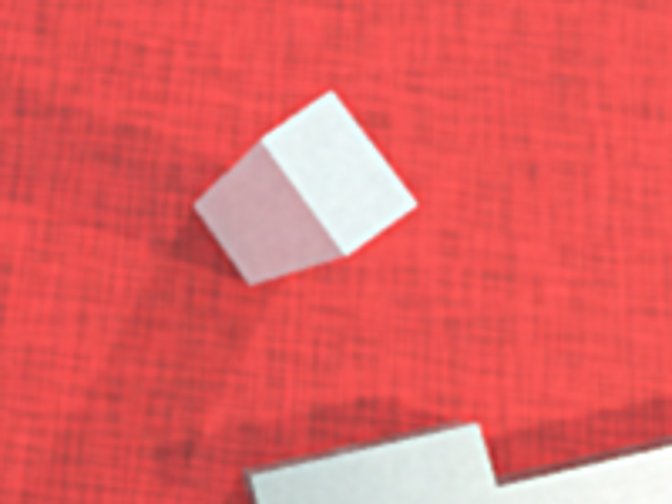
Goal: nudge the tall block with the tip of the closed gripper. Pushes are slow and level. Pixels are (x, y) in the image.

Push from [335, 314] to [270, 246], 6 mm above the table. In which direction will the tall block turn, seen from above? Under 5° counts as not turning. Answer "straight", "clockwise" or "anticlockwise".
straight
